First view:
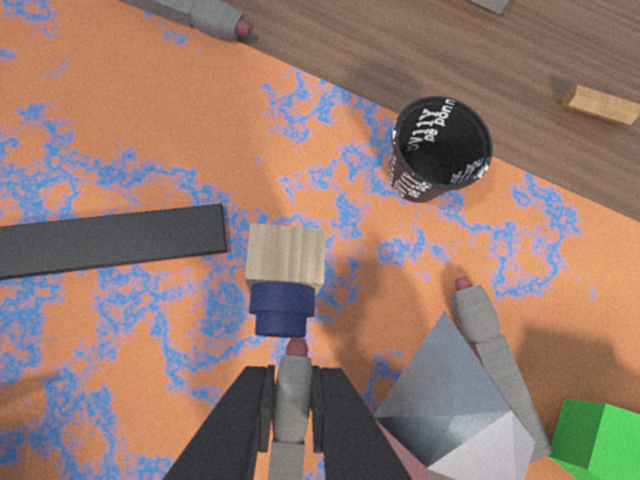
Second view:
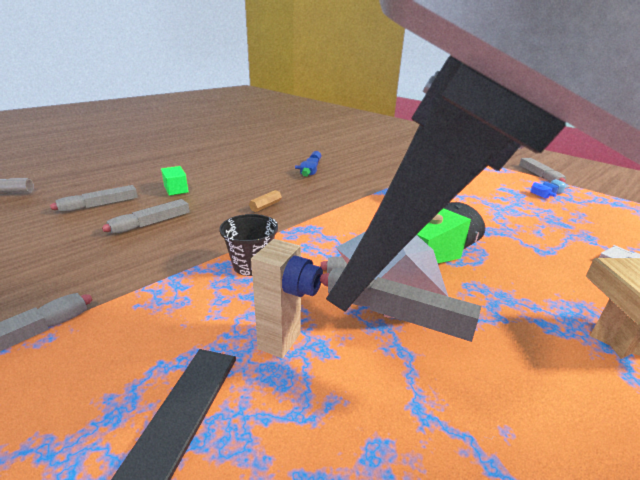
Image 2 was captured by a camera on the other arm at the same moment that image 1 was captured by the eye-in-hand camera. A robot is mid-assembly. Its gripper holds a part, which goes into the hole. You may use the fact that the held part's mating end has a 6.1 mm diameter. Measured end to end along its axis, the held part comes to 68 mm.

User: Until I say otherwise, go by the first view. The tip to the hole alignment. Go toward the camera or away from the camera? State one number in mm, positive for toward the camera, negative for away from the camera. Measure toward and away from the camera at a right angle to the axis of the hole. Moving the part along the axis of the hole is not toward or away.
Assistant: 1
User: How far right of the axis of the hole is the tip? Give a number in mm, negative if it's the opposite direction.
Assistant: 5
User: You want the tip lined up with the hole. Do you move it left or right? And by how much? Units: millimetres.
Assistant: 5 mm left
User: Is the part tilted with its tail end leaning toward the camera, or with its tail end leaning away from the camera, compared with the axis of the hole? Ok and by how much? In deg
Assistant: 1 degree toward
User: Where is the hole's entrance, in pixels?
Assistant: (280, 336)
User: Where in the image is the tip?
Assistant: (298, 338)
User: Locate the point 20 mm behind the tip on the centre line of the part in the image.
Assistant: (290, 417)
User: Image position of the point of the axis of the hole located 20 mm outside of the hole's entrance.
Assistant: (274, 416)
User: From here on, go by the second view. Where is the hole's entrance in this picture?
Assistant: (317, 281)
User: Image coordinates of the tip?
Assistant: (322, 278)
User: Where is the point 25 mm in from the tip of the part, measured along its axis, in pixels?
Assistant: (373, 293)
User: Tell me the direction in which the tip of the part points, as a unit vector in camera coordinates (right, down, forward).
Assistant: [-0.89, -0.23, 0.40]
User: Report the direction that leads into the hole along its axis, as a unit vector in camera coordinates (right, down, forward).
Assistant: [-0.90, -0.23, 0.36]
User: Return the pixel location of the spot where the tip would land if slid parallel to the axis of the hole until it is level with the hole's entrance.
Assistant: (321, 278)
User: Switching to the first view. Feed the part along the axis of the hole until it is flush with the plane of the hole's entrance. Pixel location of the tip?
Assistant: (298, 337)
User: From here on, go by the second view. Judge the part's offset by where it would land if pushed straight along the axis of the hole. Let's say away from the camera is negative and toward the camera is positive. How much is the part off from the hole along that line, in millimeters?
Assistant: -5 mm
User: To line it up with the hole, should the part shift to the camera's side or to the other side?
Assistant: the camera's side
